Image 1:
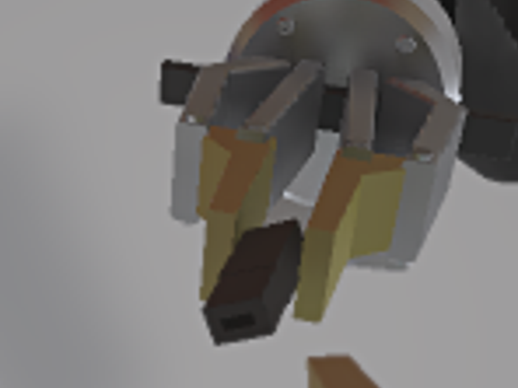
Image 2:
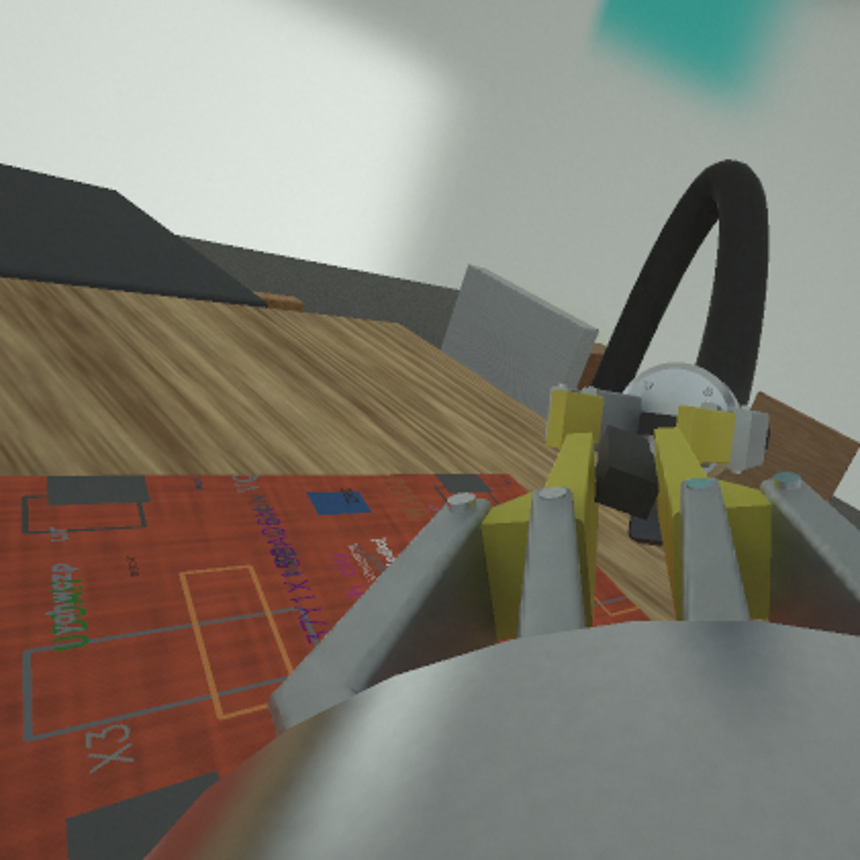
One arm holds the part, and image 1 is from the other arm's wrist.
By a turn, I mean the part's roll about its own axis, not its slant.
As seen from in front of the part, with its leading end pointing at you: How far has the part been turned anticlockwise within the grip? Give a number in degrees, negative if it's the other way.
25
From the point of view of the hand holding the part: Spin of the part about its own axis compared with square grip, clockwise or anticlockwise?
Clockwise
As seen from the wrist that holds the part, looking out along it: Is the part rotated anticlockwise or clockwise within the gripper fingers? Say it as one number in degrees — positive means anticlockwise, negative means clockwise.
-25
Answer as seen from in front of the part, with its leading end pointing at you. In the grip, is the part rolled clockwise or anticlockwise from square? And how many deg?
25° anticlockwise
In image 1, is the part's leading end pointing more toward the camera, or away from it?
Toward
